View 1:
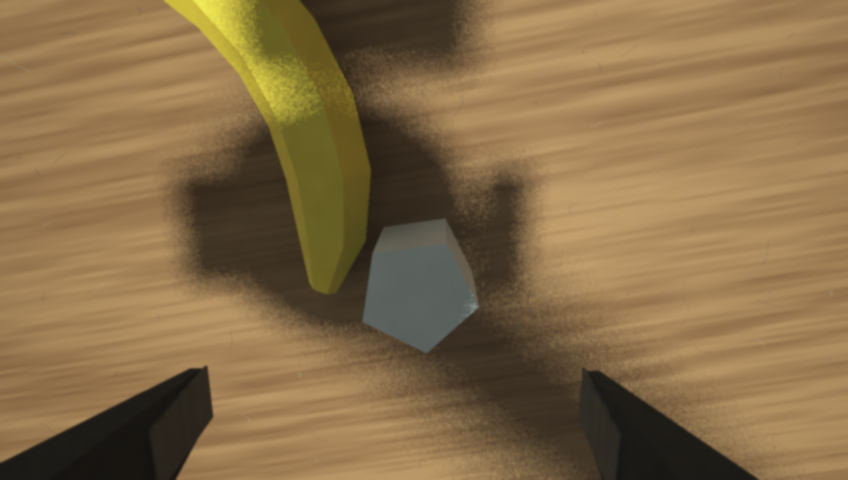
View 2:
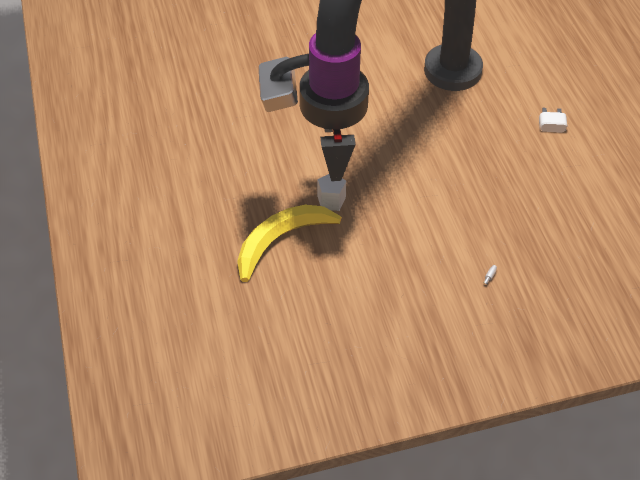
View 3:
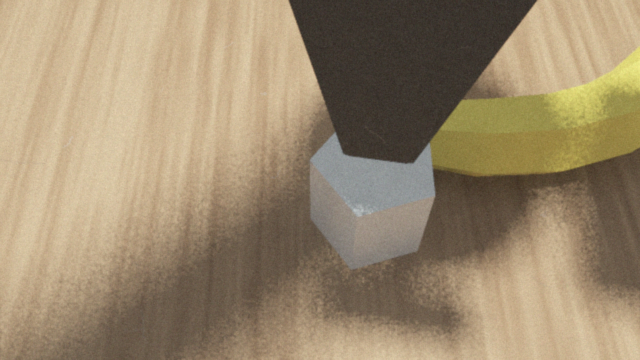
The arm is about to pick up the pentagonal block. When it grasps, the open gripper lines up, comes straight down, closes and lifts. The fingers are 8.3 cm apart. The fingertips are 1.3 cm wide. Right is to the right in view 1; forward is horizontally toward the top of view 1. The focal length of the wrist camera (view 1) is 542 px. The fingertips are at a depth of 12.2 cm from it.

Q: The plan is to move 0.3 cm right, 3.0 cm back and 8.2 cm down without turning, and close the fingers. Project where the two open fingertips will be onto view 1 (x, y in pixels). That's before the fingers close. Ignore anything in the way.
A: [312, 350] and [528, 352]

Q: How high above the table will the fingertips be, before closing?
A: 1.6 cm

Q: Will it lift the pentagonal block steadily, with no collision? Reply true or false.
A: false

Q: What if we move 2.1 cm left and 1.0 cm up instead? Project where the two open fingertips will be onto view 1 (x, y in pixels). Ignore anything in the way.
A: [91, 415] and [489, 419]

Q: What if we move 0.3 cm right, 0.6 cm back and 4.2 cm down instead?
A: [278, 336] and [553, 337]
